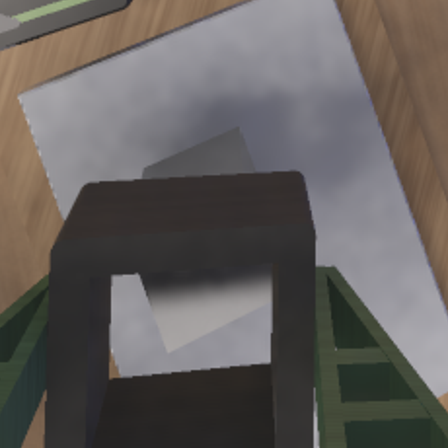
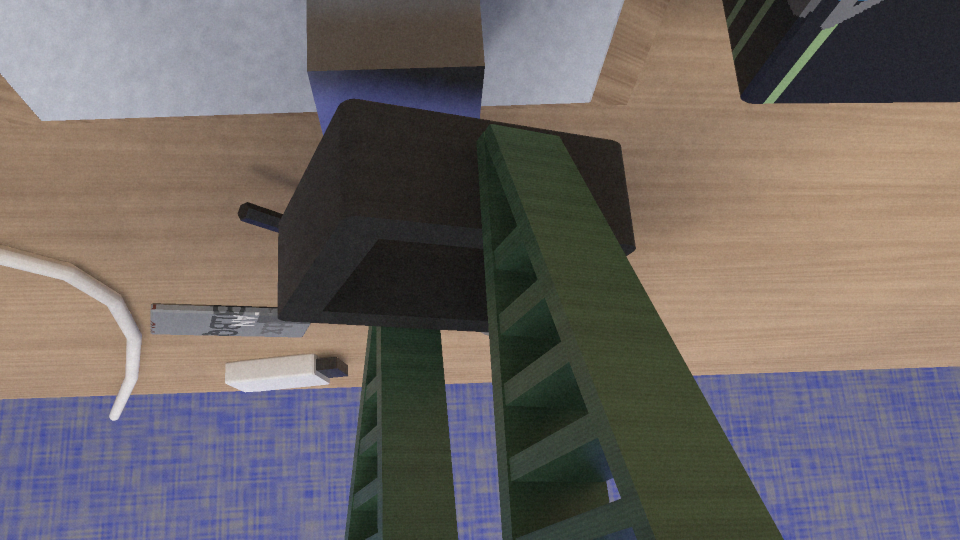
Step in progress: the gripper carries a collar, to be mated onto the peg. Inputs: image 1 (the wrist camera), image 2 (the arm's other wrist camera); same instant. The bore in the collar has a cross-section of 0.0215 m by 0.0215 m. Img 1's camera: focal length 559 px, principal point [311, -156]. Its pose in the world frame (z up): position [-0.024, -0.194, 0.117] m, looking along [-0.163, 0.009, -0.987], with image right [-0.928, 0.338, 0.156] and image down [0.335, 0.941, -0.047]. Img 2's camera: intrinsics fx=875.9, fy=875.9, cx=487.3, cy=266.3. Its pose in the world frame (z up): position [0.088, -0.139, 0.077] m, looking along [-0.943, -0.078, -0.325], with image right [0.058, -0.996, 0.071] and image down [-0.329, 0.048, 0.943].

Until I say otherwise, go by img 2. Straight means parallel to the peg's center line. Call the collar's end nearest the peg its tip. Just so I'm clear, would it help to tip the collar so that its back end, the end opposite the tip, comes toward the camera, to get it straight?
No
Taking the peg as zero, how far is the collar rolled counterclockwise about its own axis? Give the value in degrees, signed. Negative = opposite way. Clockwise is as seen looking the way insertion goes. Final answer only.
-21
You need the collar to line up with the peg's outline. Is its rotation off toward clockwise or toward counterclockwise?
It's off toward clockwise.
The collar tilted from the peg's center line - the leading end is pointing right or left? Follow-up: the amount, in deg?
0 degrees
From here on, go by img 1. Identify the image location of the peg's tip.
[206, 266]
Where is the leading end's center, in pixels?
[193, 288]
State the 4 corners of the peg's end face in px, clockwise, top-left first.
[125, 237], [243, 183], [283, 295], [167, 353]
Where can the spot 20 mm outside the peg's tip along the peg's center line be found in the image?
[201, 385]
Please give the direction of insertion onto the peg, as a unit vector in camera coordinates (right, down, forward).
[-0.16, 0.05, 0.99]
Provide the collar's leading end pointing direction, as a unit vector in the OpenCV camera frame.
[-0.13, 0.04, 0.99]
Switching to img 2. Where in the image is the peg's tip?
[399, 112]
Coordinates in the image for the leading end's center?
[439, 186]
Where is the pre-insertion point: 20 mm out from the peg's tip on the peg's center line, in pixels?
[406, 276]
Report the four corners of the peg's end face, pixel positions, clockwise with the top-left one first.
[306, 71], [485, 65], [476, 146], [327, 152]
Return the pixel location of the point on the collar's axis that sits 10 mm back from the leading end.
[444, 269]
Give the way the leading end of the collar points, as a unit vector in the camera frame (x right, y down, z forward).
[-0.07, -0.93, 0.35]
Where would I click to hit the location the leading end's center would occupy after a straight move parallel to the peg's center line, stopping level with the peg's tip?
[434, 110]
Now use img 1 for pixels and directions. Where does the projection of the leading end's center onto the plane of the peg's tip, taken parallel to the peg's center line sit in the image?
[196, 242]
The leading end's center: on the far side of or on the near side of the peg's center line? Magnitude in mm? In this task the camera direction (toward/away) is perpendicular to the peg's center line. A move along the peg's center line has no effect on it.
3.7 mm to the near side
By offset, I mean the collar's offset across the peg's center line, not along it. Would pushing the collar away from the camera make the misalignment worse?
No
